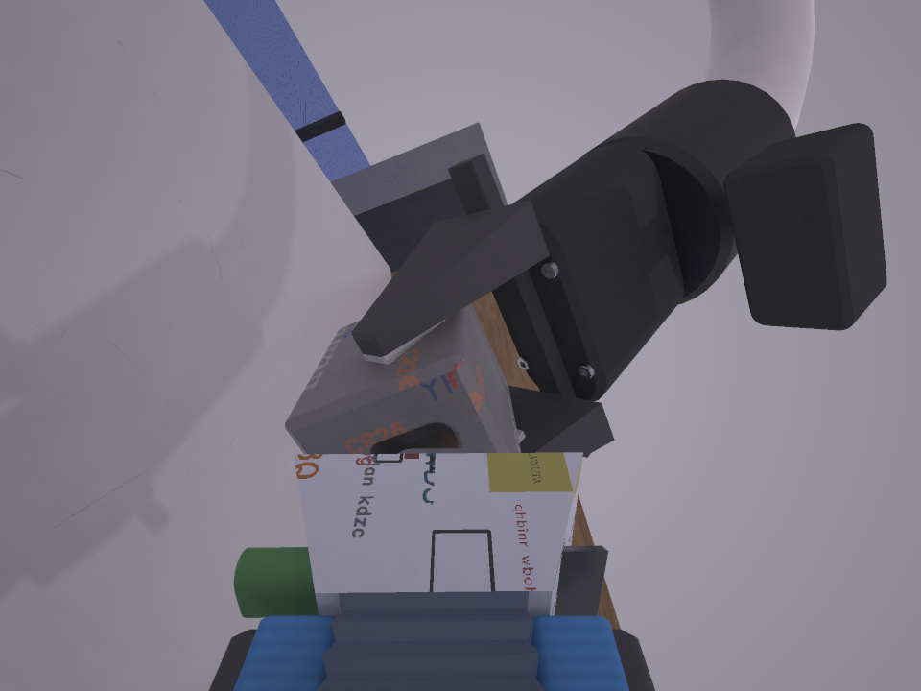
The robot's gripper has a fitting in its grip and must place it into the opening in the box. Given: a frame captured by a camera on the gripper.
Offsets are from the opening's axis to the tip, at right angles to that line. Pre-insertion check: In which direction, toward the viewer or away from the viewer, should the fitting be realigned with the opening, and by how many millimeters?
Away from the viewer, 6 mm
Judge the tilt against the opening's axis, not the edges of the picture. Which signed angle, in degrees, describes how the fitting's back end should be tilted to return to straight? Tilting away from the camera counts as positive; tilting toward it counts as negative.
+2°
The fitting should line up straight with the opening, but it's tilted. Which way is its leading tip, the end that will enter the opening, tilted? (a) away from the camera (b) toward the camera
a
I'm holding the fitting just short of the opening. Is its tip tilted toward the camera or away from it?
Away from the camera.
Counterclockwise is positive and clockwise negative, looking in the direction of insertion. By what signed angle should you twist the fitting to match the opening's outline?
+23°
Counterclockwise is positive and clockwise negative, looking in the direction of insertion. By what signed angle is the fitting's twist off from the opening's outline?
-23°
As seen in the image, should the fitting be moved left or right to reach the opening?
Left
